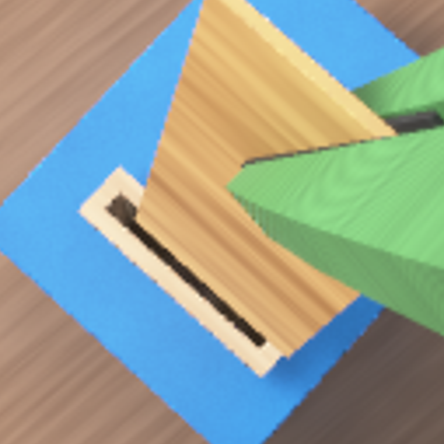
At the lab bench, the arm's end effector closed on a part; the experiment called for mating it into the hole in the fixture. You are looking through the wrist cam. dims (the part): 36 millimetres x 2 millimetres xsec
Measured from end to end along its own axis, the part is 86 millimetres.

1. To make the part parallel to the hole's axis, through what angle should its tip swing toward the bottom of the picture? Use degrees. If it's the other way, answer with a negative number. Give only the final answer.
-9
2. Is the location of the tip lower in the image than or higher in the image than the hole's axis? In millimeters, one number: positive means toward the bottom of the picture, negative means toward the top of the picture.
3
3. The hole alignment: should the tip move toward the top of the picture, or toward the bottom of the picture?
Up
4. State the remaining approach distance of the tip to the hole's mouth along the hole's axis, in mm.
Hard to tell when looking along the axis: roughly 0 to 20 mm. A side view would help.
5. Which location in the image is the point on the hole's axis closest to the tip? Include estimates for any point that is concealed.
(189,266)
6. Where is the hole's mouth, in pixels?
(190,270)
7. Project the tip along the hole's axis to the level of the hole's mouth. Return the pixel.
(214,288)
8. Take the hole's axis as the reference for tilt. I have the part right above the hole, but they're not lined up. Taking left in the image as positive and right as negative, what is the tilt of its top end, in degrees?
-9°
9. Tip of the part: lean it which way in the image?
Right
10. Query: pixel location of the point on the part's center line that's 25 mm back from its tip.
(239,245)
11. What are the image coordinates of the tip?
(214,284)
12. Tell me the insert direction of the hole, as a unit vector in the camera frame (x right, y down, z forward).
[0.02, 0.12, 0.99]
